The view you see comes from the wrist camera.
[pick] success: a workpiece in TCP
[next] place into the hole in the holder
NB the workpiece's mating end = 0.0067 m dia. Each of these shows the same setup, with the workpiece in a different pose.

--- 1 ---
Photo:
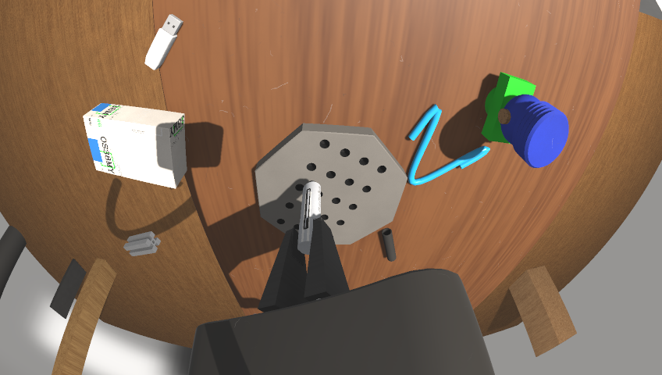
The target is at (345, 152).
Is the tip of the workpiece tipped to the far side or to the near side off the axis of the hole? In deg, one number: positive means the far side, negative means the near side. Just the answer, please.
-1
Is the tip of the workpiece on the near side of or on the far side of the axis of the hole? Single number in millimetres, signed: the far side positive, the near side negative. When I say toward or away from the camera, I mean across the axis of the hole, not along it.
19.1
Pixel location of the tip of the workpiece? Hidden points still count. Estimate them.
(312, 183)
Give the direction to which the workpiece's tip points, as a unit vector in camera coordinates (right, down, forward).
[-0.02, -0.65, 0.76]

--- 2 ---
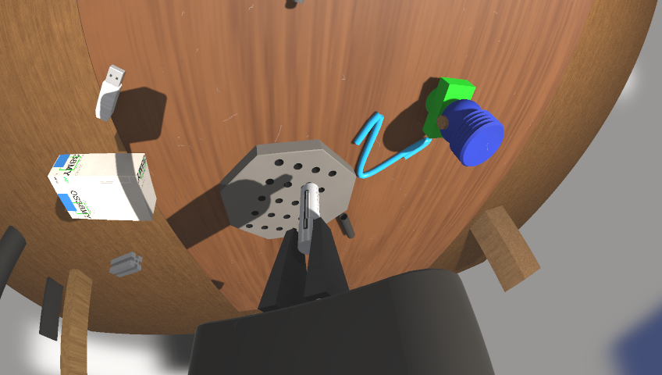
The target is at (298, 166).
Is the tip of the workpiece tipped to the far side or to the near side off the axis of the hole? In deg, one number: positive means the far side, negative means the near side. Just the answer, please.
12
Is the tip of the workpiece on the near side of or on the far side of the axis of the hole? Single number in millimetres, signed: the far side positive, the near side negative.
-1.9
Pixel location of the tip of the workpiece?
(309, 185)
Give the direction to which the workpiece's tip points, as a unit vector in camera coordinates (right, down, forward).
[-0.06, -0.62, 0.78]

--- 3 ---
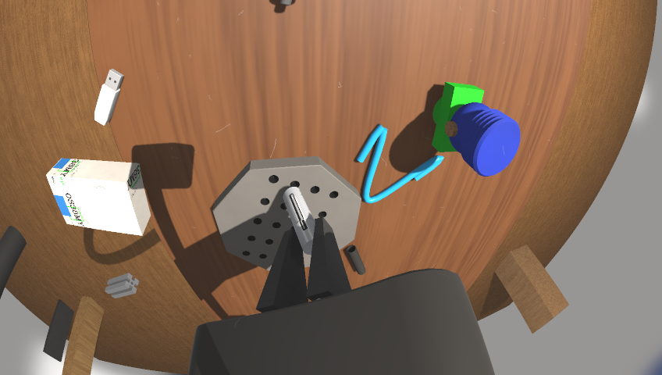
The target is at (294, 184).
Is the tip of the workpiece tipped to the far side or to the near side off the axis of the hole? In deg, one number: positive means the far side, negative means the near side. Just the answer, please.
1
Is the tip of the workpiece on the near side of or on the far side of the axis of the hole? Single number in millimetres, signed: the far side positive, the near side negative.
2.6
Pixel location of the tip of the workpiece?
(289, 189)
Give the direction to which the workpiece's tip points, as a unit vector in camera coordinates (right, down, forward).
[-0.36, -0.56, 0.75]

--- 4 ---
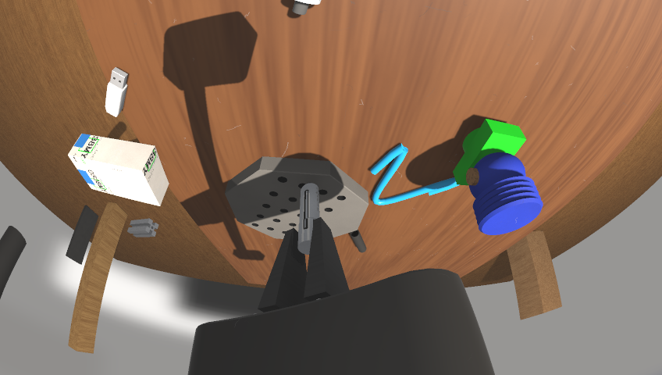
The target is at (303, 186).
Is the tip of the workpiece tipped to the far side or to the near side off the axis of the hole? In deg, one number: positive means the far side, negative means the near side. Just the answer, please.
17
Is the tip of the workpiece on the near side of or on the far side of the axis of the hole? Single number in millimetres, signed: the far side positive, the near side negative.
-3.6
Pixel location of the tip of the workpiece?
(309, 185)
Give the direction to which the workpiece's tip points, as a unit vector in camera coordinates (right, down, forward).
[-0.06, -0.62, 0.78]

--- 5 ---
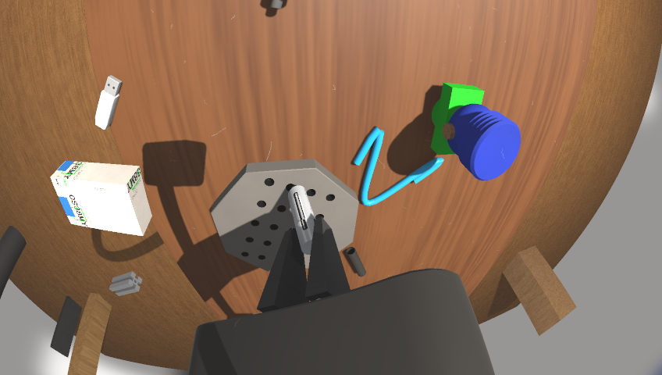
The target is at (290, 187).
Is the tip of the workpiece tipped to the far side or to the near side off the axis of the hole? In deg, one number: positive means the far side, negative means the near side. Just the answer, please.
1
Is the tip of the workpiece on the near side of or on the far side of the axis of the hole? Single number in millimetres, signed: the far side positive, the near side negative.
0.1
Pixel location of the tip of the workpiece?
(295, 188)
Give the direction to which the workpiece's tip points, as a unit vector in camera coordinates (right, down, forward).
[-0.28, -0.58, 0.77]

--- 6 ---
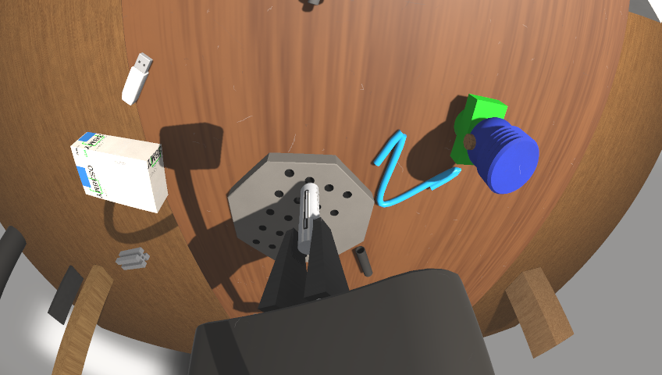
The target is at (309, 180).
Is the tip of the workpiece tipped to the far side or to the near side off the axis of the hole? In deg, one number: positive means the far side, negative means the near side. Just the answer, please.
0
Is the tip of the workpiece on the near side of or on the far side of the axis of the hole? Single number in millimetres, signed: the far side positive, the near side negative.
0.0
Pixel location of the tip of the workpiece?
(309, 185)
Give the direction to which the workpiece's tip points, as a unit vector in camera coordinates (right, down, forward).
[-0.06, -0.62, 0.78]

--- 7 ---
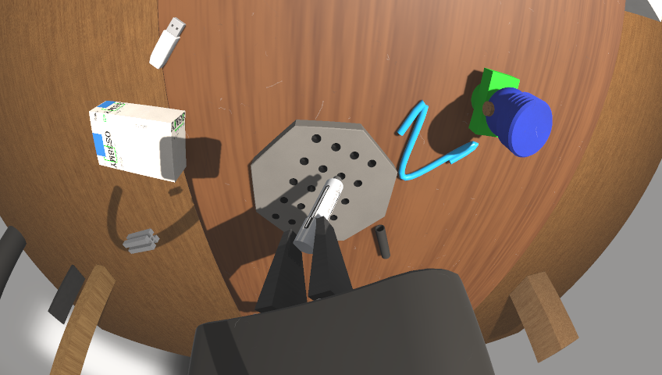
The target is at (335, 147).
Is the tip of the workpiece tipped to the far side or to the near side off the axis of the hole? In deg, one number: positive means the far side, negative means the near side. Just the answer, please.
-9
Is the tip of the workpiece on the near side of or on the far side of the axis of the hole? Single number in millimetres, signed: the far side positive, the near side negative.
12.6
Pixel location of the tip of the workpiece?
(337, 178)
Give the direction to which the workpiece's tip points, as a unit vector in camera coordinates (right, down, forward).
[0.35, -0.70, 0.62]

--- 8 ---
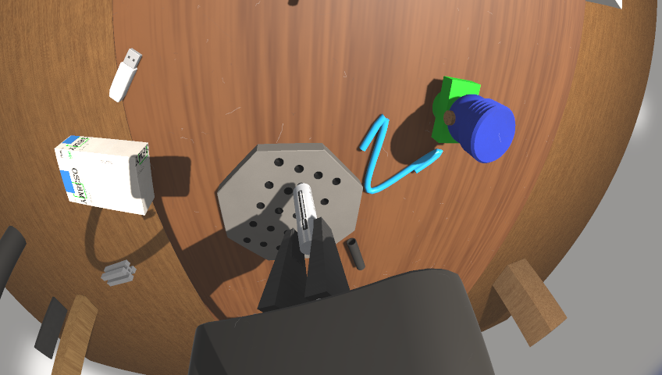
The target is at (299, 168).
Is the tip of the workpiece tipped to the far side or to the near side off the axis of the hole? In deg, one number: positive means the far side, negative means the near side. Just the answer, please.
-4
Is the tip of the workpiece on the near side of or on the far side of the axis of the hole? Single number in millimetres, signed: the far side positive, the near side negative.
7.2
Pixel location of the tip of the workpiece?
(301, 185)
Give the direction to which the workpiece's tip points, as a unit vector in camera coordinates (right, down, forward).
[-0.19, -0.62, 0.76]
